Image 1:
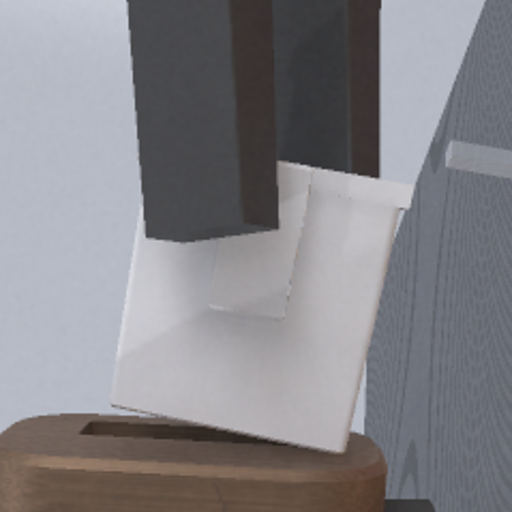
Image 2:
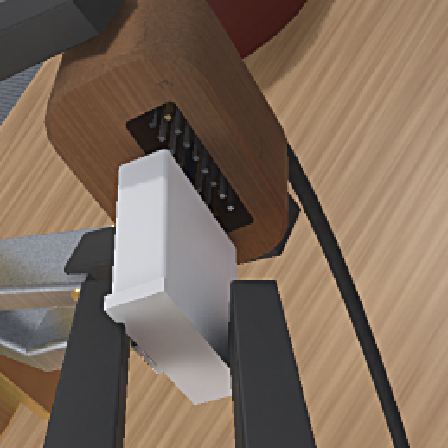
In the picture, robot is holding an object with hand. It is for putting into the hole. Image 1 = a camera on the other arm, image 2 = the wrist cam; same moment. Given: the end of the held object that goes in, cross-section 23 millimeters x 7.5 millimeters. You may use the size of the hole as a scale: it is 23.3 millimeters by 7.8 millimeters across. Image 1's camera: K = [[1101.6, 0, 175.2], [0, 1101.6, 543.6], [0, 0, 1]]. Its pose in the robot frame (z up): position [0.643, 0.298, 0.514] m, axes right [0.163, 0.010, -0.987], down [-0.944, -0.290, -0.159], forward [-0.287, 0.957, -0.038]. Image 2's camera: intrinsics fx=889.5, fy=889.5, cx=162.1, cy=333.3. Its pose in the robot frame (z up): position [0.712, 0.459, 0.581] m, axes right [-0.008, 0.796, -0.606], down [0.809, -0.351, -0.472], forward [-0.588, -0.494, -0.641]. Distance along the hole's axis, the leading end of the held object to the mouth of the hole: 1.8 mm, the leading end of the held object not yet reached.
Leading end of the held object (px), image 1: (229, 424)
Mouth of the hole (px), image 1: (197, 433)
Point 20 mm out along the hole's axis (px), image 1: (205, 228)
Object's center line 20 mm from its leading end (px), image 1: (269, 214)
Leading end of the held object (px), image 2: (180, 209)
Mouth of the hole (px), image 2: (192, 174)
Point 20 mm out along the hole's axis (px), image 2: (181, 275)
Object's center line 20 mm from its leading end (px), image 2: (180, 324)
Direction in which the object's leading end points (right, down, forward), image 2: [0.01, -0.82, 0.58]
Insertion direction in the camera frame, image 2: [0.09, -0.74, 0.67]
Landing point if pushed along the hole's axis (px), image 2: (181, 201)
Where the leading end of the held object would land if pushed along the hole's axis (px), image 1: (228, 442)
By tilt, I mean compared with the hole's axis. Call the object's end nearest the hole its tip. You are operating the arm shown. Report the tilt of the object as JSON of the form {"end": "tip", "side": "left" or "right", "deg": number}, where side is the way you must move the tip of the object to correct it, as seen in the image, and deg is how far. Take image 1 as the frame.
{"end": "tip", "side": "right", "deg": 8.1}
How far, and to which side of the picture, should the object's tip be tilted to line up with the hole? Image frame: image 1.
8.1° to the right
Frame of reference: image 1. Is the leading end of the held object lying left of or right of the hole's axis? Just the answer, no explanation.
Right
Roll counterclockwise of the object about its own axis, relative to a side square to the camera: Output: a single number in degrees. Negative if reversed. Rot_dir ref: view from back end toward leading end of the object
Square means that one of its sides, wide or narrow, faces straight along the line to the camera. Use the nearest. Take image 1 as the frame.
-5.7
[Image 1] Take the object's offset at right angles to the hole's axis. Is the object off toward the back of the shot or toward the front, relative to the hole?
Toward the front
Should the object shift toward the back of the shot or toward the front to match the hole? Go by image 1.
Toward the back
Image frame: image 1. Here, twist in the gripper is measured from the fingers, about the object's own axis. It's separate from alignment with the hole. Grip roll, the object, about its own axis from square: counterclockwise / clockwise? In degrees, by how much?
Counterclockwise, 26.6°
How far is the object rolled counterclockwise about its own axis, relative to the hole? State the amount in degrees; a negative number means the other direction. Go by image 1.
-4.4
